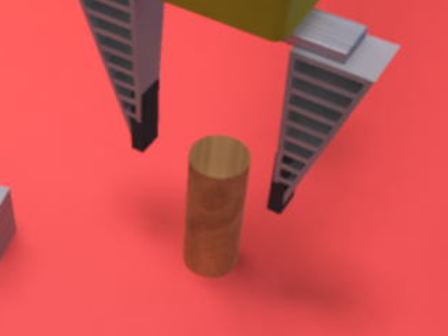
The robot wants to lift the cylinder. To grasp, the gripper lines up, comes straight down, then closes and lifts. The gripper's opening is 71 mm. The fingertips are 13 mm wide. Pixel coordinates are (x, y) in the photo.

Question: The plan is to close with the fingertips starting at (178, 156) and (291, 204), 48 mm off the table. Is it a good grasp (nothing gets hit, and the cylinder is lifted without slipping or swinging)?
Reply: No
